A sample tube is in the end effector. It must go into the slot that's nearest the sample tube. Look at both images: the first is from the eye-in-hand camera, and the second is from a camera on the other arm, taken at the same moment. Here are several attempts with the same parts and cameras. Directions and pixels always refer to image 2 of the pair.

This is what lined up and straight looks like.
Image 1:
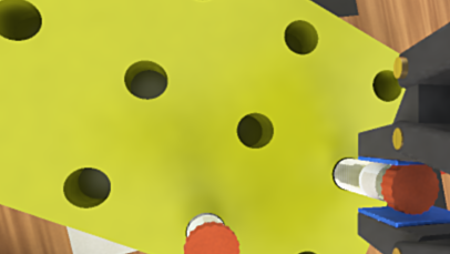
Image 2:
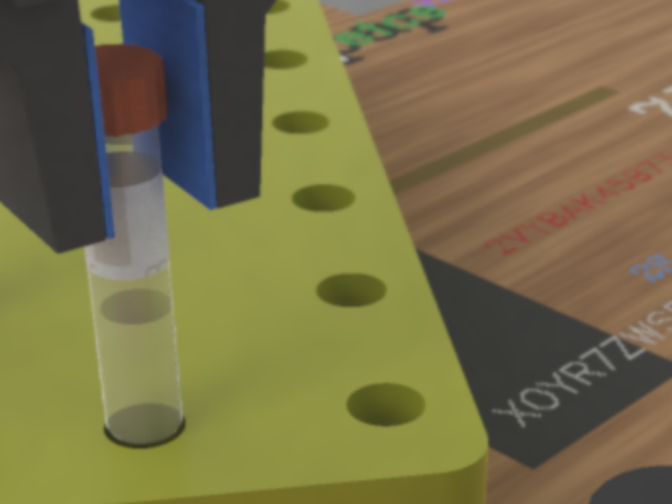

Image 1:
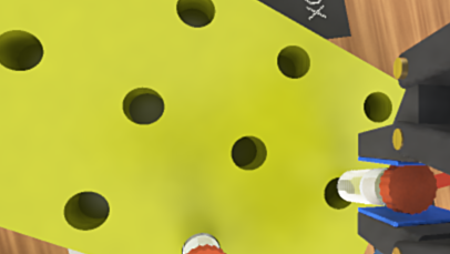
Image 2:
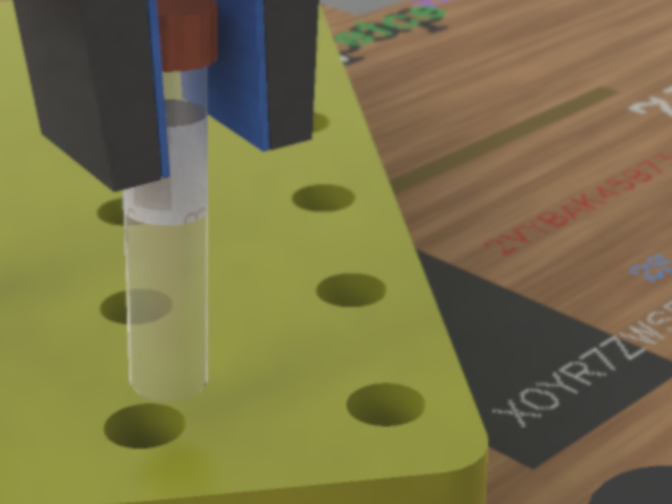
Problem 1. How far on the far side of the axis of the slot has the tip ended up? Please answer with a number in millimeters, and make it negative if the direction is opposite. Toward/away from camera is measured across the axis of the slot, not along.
-1
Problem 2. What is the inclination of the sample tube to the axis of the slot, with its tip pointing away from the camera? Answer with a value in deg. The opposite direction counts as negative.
-4

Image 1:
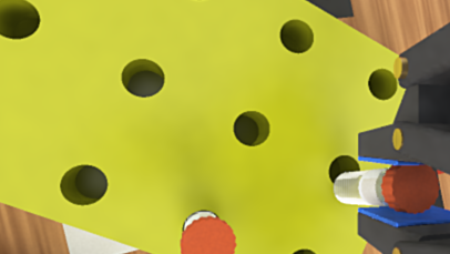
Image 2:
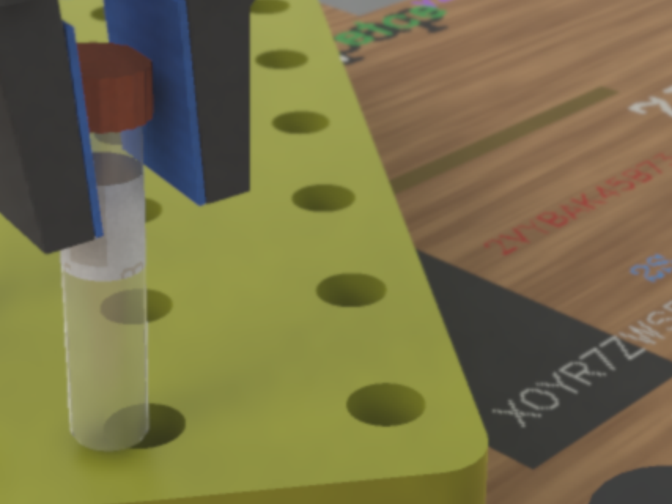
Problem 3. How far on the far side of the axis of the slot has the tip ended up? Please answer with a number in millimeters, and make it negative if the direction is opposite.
-3
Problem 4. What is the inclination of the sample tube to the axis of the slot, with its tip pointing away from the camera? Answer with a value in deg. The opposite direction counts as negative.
-1

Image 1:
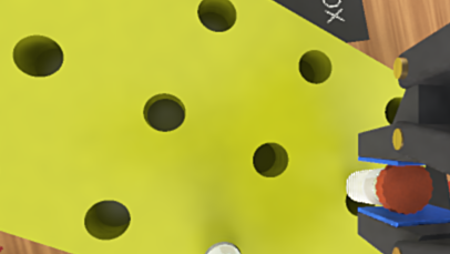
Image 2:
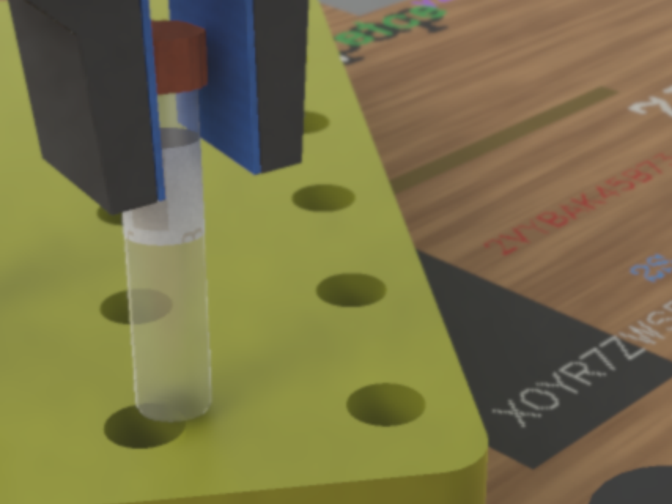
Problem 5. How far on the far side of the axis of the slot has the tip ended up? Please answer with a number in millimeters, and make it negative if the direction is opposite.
3
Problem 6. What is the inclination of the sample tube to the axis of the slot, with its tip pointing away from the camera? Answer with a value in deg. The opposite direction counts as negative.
-8

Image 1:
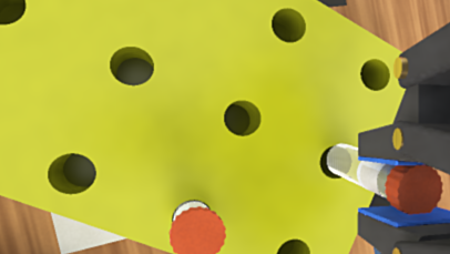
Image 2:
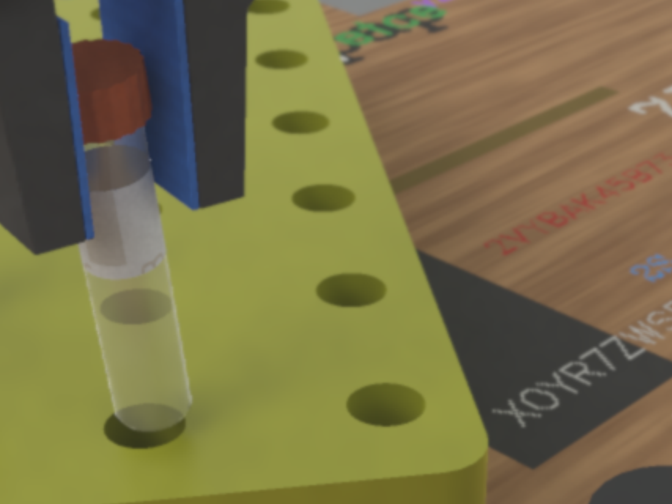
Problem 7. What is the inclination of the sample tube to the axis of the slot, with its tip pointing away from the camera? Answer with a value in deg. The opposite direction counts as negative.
6

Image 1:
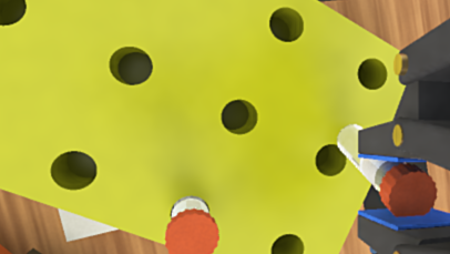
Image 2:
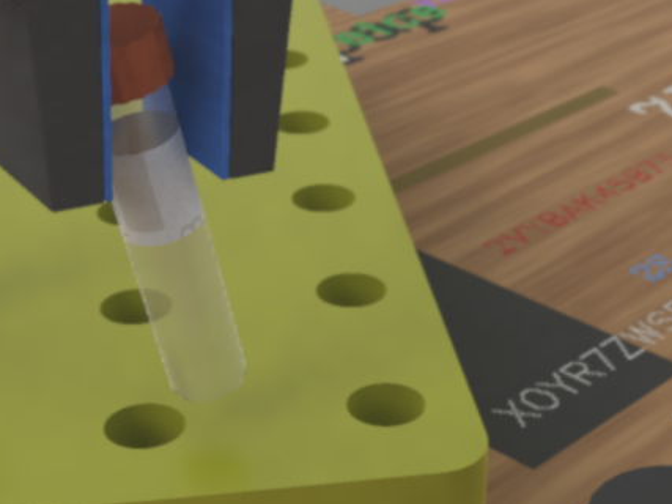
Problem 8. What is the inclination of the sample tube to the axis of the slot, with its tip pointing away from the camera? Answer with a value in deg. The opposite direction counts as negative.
4
